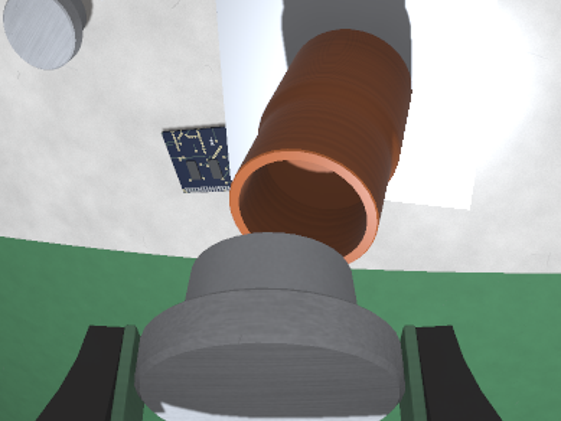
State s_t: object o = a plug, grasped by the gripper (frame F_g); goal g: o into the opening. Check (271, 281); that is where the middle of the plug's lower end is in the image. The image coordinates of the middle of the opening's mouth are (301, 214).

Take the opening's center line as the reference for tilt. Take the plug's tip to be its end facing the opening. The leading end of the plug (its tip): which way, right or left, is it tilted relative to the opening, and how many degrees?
Left, 17°

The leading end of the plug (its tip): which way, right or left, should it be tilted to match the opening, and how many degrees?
Right, 17°

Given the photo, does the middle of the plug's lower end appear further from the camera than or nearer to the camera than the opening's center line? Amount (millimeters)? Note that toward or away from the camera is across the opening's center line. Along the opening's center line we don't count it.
nearer, 17.9 mm

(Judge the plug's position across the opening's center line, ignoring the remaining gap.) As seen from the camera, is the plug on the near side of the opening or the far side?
near

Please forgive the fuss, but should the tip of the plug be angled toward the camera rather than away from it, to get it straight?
No

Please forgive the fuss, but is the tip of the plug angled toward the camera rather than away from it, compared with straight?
Yes
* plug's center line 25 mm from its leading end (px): (269, 396)
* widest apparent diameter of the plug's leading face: 161 px
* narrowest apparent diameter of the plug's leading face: 89 px
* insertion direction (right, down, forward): [0.23, -0.48, 0.85]
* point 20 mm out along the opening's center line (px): (282, 265)

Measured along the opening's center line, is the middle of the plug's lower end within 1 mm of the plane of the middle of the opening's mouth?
no
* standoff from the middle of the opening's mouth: 42.7 mm
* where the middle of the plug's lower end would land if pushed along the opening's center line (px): (317, 162)
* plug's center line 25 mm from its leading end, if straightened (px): (232, 379)
